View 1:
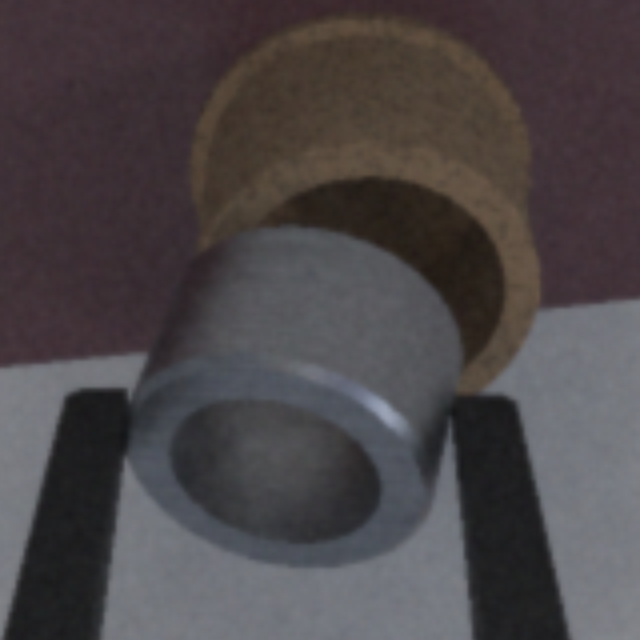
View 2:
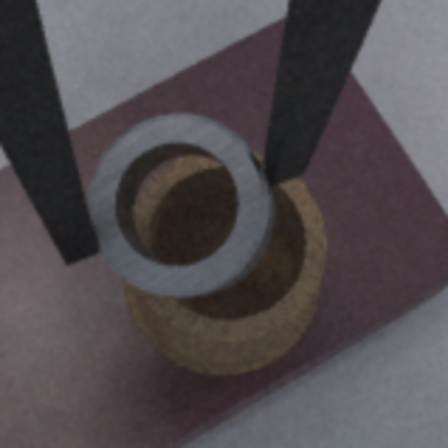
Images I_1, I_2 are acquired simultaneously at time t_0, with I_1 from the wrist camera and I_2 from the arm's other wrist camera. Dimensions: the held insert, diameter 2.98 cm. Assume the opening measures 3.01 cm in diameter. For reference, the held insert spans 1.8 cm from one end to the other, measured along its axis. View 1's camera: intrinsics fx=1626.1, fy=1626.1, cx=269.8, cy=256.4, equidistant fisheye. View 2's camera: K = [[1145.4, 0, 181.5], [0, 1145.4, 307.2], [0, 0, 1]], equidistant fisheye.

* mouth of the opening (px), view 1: [367, 296]
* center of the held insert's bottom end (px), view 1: [314, 340]
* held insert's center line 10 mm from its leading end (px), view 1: [292, 413]
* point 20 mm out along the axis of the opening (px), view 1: [373, 411]
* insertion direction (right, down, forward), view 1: [0.02, -0.55, 0.84]
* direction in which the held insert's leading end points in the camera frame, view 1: [0.23, -0.66, 0.72]
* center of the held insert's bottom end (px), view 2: [190, 212]
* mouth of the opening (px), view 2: [227, 241]
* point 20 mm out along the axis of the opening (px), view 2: [231, 210]
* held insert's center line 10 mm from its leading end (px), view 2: [182, 208]
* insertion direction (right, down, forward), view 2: [0.00, 0.22, 0.98]
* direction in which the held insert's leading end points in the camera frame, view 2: [0.13, -0.01, 0.99]
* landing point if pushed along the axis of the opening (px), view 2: [189, 234]
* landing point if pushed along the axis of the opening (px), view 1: [313, 264]

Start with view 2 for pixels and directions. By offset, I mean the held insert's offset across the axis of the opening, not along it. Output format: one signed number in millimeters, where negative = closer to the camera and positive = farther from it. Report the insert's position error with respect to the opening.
0.9

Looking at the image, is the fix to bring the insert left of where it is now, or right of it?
The fix is to bring it right.

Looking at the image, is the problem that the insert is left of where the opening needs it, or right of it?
It's left of it.

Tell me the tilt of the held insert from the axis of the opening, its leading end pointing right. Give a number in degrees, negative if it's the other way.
+7

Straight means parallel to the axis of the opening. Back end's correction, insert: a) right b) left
a

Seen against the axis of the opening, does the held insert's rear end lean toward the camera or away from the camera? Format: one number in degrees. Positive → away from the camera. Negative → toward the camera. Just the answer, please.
-14
